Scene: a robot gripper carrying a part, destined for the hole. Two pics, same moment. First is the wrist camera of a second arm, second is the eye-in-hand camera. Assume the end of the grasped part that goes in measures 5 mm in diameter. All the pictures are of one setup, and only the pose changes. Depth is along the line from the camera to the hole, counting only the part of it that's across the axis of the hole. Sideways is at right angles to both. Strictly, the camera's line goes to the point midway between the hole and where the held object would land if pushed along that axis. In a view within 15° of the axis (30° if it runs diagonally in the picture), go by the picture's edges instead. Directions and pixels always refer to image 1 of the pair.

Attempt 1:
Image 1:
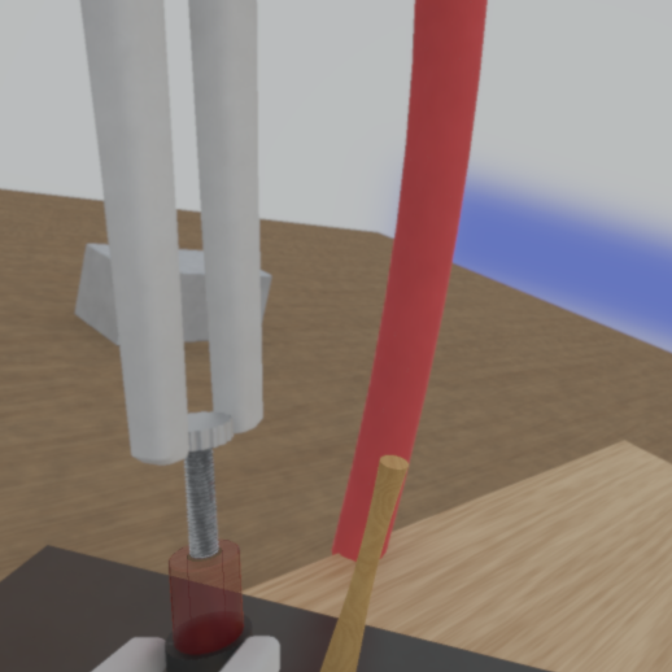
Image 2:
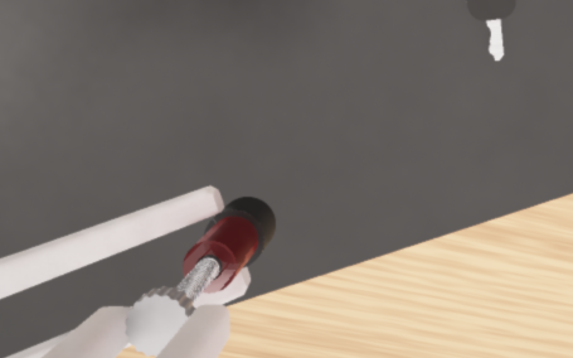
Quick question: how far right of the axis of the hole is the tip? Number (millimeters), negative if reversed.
0.0
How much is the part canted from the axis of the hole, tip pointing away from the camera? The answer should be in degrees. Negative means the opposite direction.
0
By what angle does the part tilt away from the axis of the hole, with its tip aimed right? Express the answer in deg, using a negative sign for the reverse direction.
0
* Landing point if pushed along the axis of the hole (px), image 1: (204, 553)

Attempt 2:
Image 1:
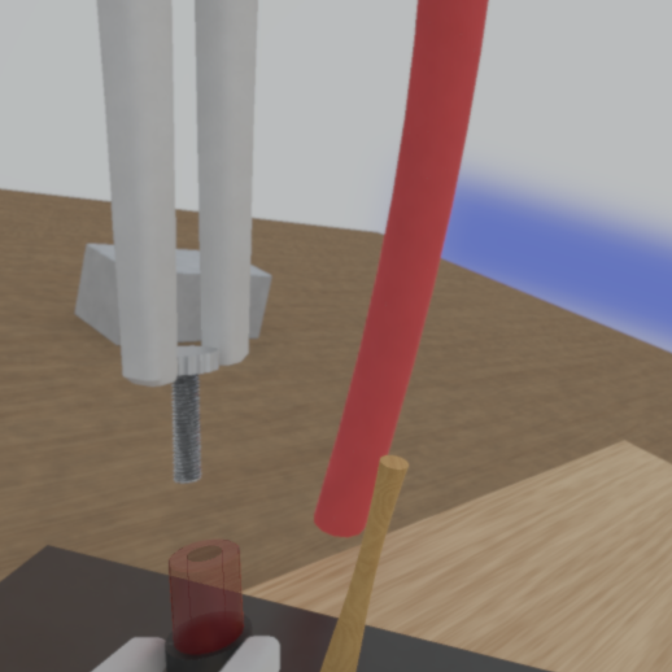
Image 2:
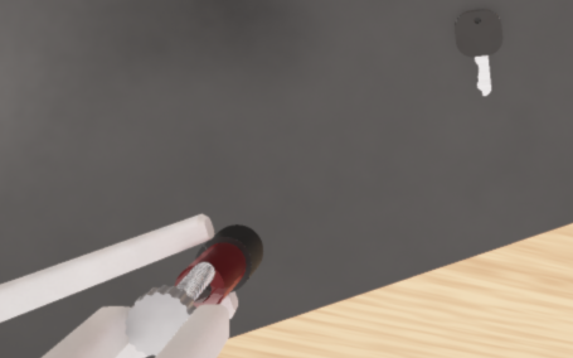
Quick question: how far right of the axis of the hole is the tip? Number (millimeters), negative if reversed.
-2.1
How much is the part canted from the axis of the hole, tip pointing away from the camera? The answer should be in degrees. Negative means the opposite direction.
-2
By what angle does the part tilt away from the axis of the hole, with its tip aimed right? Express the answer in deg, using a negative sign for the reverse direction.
-2
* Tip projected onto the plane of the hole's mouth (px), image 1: (191, 533)

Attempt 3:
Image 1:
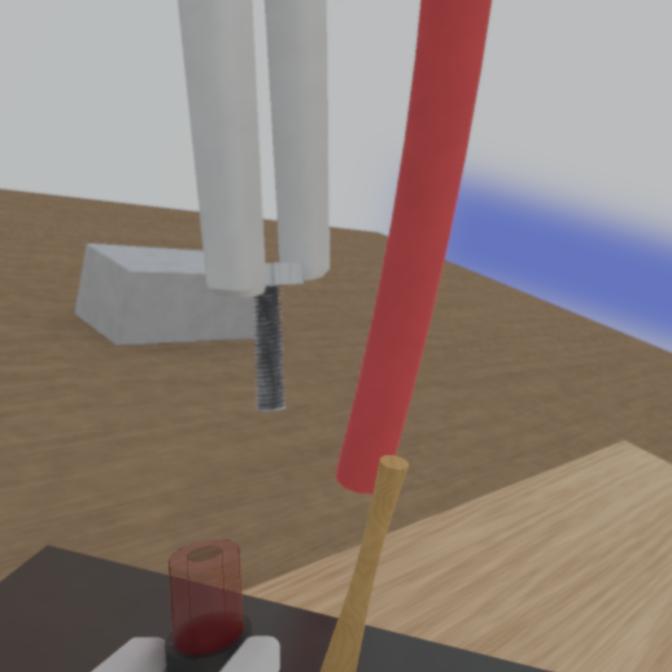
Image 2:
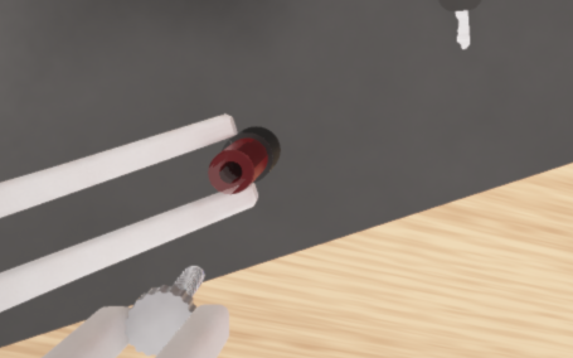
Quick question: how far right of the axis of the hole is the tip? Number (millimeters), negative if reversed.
12.2
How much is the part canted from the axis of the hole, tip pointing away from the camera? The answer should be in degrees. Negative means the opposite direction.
-5
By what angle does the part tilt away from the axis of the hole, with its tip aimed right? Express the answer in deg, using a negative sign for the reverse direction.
-1
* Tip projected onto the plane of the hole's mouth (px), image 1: (277, 566)

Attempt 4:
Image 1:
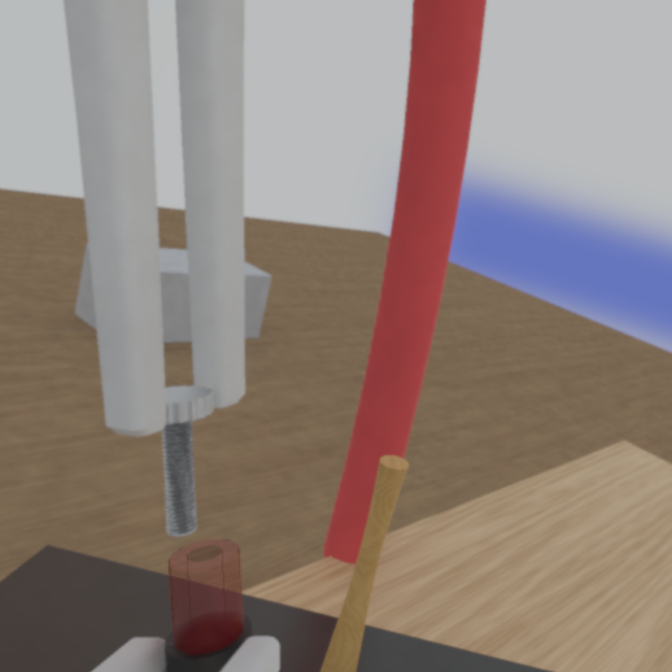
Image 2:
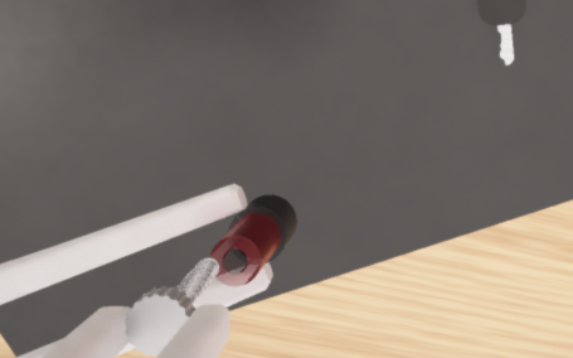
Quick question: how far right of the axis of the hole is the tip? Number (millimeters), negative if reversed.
-3.5
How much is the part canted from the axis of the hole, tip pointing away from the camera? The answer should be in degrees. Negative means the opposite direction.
0
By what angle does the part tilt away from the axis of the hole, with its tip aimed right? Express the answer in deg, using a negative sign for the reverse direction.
-1
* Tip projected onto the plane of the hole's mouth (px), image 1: (184, 562)

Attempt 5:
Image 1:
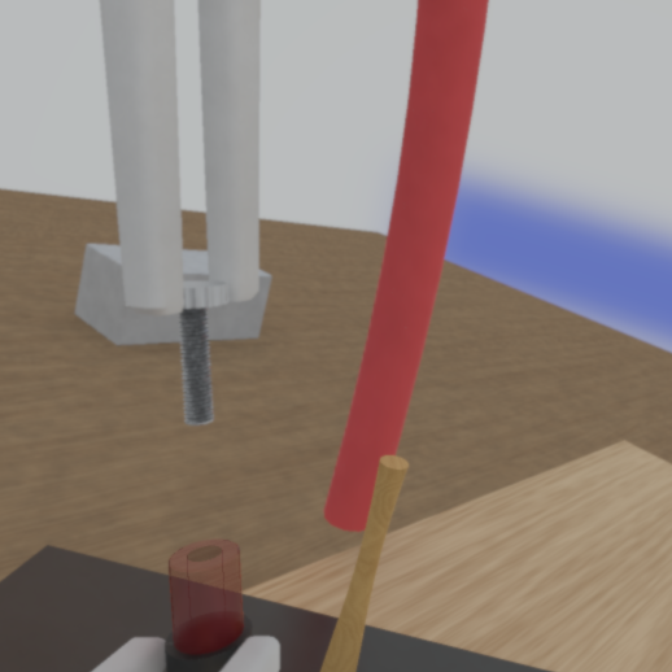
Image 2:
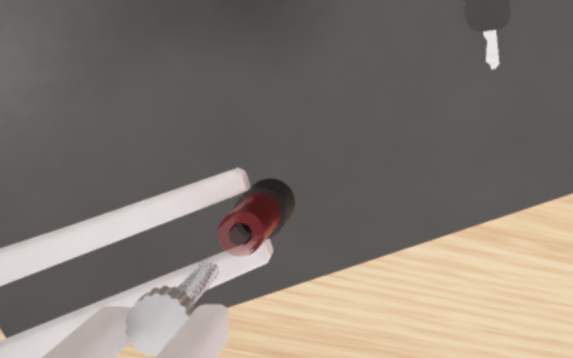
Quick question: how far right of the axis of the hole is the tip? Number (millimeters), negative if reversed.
0.5
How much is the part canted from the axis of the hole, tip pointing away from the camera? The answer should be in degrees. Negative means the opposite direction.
0
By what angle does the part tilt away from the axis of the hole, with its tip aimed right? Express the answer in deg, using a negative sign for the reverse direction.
0
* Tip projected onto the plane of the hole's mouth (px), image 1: (207, 549)
